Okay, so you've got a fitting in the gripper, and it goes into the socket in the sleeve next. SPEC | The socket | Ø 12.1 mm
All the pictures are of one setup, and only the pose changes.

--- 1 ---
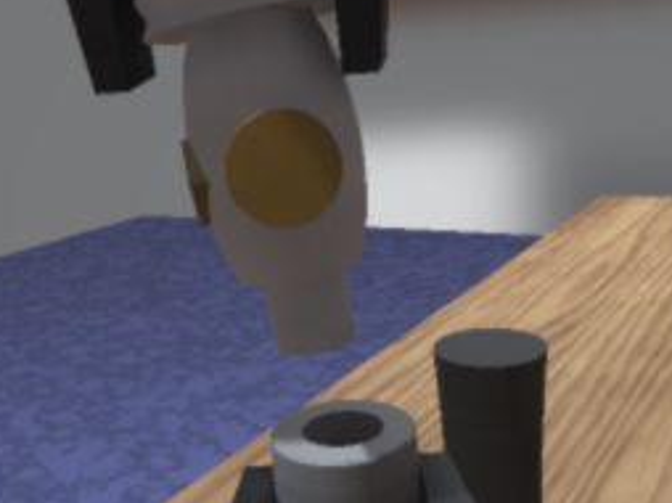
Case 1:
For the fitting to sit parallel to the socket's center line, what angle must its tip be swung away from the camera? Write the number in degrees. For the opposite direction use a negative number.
4
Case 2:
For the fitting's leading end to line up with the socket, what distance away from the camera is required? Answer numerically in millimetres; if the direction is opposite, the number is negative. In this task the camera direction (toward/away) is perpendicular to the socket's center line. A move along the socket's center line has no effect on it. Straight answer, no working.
-1.8
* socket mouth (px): (342, 428)

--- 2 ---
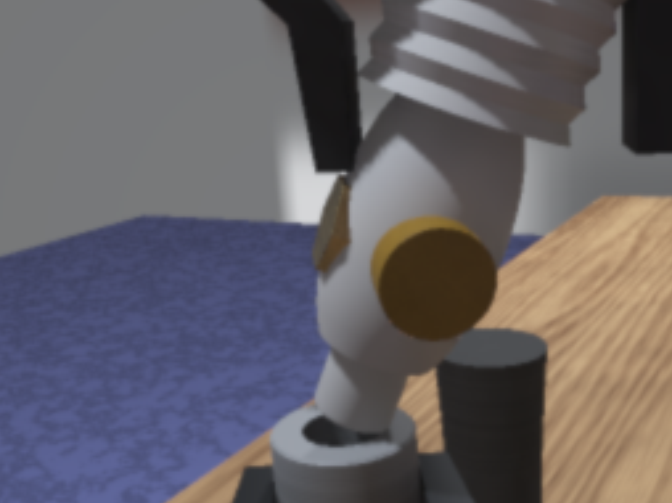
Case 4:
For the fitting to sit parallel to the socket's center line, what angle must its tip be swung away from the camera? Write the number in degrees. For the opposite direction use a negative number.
-3
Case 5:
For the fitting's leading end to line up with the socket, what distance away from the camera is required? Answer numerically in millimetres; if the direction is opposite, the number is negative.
0.2
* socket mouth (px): (342, 428)

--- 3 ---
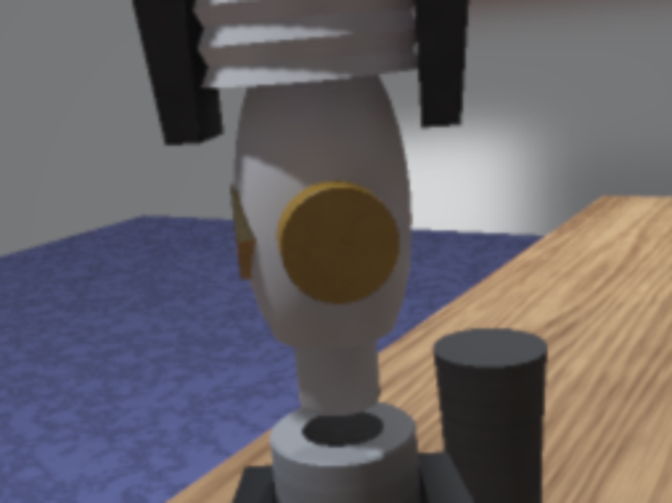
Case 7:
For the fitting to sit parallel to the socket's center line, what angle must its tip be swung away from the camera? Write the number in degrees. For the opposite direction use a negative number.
0
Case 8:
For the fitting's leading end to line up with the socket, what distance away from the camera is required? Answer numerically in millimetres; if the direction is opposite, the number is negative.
0.0
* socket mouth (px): (342, 428)
